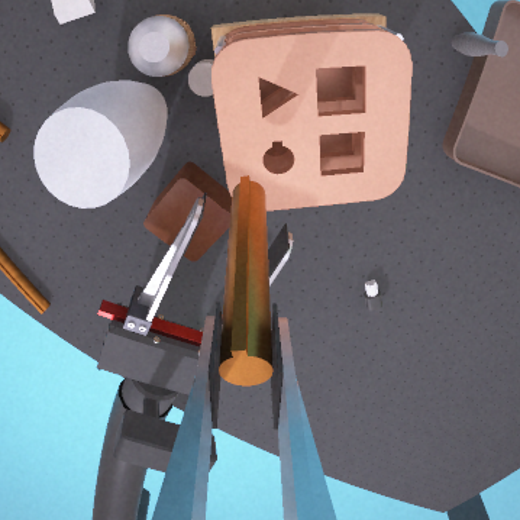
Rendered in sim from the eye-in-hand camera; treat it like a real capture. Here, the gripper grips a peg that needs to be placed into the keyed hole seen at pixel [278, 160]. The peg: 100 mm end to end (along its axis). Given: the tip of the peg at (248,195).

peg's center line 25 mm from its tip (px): (248,225)
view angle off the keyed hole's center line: 27°
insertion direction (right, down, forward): [-0.04, -0.55, 0.83]
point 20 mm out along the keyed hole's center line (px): (281,178)
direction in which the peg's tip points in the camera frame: [-0.02, -0.55, 0.83]
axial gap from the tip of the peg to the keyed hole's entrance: 25.9 mm
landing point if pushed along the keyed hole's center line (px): (248,170)
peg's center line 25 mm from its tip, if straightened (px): (249,225)
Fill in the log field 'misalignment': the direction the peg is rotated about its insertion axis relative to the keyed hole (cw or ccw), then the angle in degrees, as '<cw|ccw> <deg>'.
ccw 4
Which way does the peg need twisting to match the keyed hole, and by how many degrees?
Clockwise, 4°
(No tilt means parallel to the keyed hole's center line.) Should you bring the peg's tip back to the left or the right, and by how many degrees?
The left, 2°
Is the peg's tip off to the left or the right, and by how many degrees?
The right, 2°
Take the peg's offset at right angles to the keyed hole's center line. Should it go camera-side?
Yes.
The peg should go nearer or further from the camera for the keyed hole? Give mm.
Nearer, 4.1 mm.
